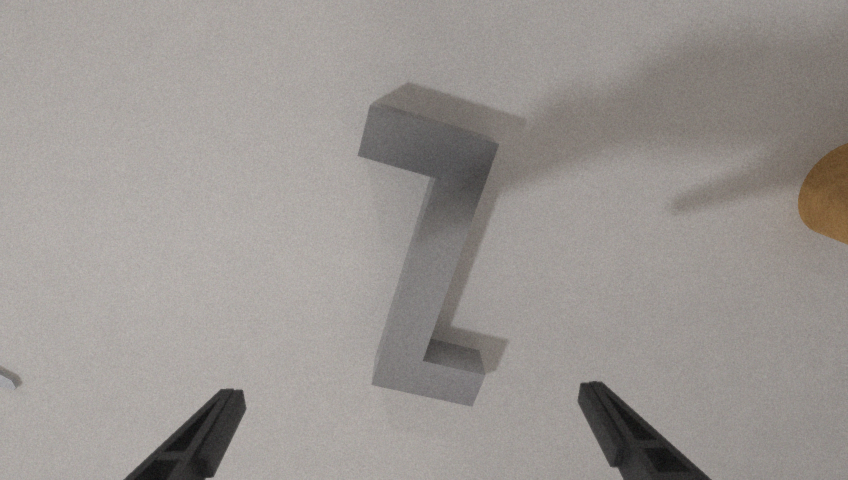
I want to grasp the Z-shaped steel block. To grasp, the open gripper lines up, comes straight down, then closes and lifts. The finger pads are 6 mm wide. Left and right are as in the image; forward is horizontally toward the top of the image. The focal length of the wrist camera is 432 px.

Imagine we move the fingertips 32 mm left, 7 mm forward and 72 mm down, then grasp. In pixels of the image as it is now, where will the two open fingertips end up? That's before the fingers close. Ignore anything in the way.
(225, 258) and (438, 255)

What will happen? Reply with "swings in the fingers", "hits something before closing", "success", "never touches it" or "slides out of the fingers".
hits something before closing
